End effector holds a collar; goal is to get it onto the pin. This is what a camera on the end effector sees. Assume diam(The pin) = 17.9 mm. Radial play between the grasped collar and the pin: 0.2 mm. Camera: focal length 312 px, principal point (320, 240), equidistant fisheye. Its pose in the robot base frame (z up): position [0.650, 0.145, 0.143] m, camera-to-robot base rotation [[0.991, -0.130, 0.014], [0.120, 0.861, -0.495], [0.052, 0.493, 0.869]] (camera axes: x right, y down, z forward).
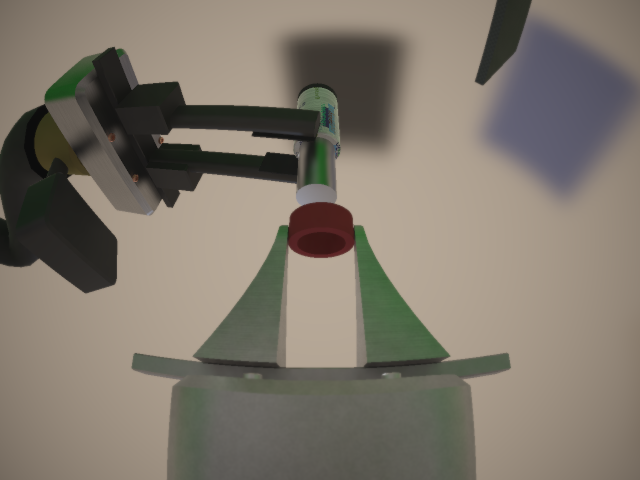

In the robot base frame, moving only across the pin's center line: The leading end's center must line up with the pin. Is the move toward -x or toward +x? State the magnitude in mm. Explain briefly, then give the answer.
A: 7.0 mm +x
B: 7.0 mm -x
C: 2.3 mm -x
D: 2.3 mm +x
Move to the right ≈ -2.0 mm, along [0.99, 0.12, 0.06]
Move further from the camera ≈ 5.7 mm, along [-0.06, 0.03, 1.00]
x: -2.0 × 0.99 + 5.7 × -0.06 = -2.3 mm
Final answer: C
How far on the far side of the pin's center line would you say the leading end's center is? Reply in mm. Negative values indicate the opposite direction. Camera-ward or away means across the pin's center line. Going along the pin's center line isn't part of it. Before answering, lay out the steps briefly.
Leading end at (321, 219), pin at (316, 197)
Gap along the axis ≈ 15.9 mm
Pushed straight on, it lands at (321, 188)
Its miss has a component of 8.5 px nearer to the camera
Scale that way ≈ 1.51 px/mm
Offset = 8.5 / 1.51 = 5.6 mm
Final answer: -5.6
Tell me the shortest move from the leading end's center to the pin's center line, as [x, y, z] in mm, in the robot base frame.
[-2.3, -0.1, 5.5]
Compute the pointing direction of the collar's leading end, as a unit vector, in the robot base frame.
[0.11, -0.99, -0.02]
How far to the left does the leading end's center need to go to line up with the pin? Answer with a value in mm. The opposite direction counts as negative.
2.0
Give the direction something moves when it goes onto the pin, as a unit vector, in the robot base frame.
[0.12, -0.99, 0.04]
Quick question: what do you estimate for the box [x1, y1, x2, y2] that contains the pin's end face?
[296, 183, 336, 209]
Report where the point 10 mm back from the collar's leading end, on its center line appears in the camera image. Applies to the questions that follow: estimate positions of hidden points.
(321, 242)
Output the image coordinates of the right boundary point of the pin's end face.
(336, 197)
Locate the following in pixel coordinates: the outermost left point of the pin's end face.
(295, 197)
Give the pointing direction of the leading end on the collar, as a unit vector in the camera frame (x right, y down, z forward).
[-0.01, -0.88, 0.47]
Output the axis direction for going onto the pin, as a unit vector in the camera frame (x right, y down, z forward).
[0.00, -0.85, 0.53]
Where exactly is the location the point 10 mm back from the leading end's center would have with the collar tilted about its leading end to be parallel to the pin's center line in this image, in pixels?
(321, 241)
